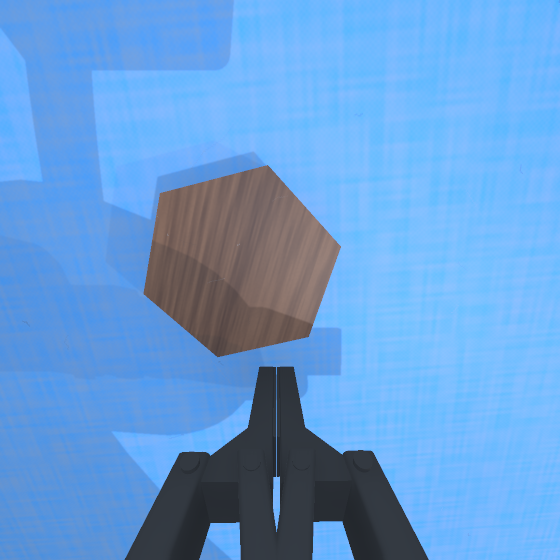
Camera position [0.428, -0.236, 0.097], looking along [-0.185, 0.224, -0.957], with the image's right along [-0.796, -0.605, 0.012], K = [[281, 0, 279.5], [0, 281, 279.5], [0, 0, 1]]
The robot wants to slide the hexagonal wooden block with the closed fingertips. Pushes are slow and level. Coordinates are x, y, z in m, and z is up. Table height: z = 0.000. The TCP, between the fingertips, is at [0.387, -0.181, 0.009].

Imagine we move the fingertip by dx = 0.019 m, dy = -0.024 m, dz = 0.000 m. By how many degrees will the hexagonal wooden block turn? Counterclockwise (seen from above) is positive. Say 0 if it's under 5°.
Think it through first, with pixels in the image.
The push goes from [276, 386] to [274, 310].
In the image, it goes mostly up.
The center of mass is at [242, 265].
The push's line passes right of the center of mass.
Pushing up, right of the center of mass, turns it counterclockwise.
Answer: 8
